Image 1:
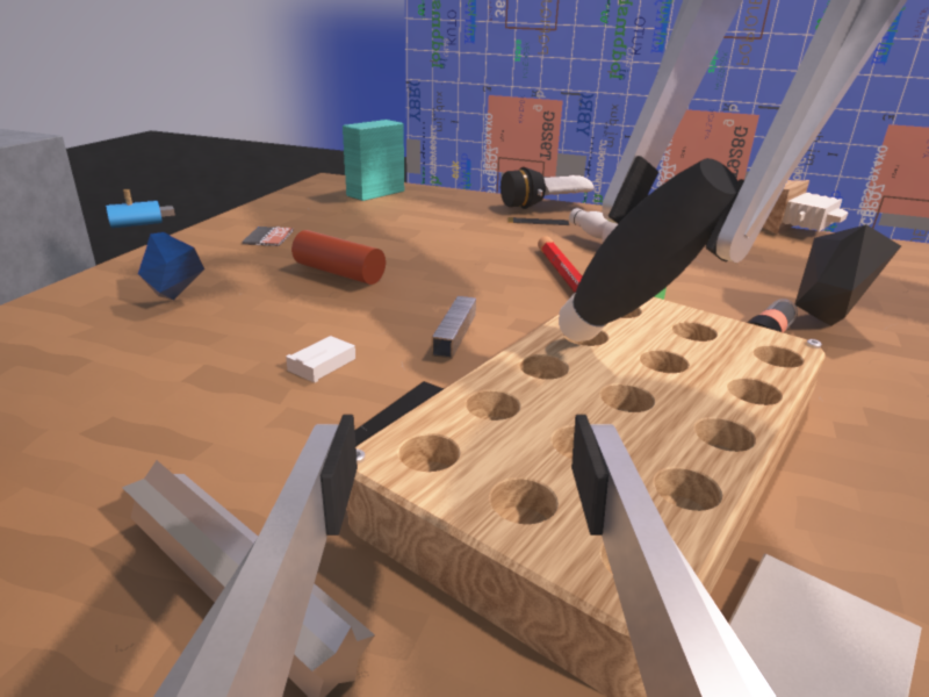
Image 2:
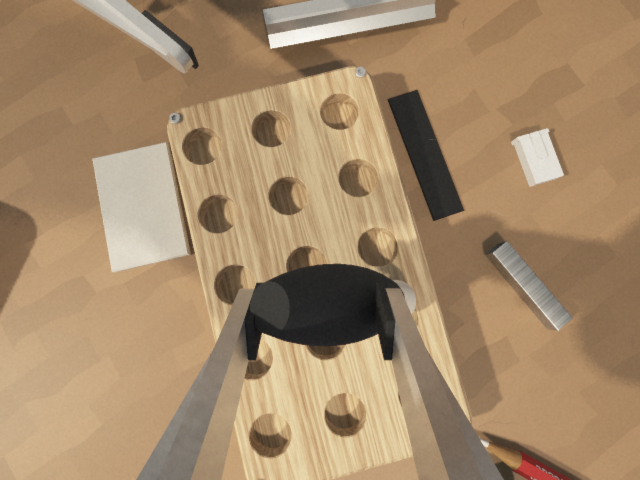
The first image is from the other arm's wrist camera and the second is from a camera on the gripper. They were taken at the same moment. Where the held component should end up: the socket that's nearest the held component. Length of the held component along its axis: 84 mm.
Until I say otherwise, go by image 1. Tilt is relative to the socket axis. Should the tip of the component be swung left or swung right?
It should be swung right.
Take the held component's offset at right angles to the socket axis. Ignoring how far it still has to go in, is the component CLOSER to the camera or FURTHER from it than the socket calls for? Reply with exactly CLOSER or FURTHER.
CLOSER
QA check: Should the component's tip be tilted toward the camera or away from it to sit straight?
The tip should be tilted 24° toward the camera.
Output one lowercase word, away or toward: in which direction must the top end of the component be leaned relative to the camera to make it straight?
away
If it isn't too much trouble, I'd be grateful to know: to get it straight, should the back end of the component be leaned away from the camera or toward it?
Away
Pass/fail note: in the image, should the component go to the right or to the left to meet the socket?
To the right
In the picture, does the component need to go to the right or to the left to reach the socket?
It needs to go to the right.
